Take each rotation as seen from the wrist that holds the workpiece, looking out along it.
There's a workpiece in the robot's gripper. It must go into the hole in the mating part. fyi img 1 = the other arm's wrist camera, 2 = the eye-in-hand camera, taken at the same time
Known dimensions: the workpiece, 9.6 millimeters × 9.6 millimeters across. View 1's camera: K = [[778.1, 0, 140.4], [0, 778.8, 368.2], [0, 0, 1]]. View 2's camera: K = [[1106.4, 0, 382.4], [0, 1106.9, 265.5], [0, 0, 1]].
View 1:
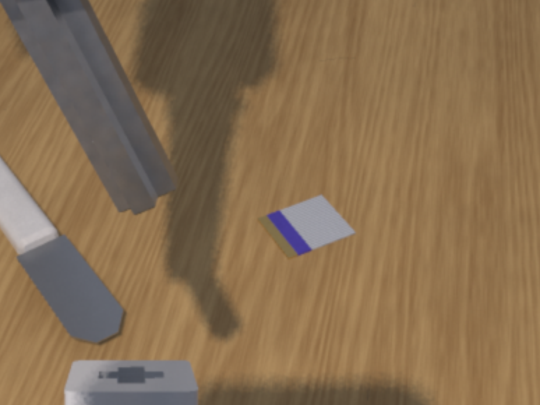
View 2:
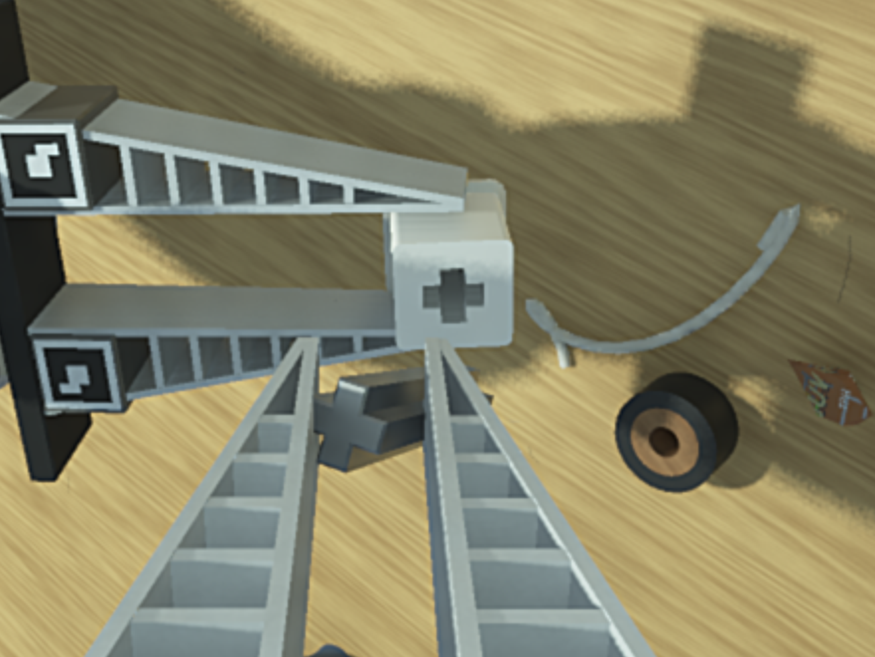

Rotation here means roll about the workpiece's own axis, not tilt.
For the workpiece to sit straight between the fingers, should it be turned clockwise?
No
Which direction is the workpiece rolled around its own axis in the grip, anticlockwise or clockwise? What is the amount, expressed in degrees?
Clockwise, 15.9 deg
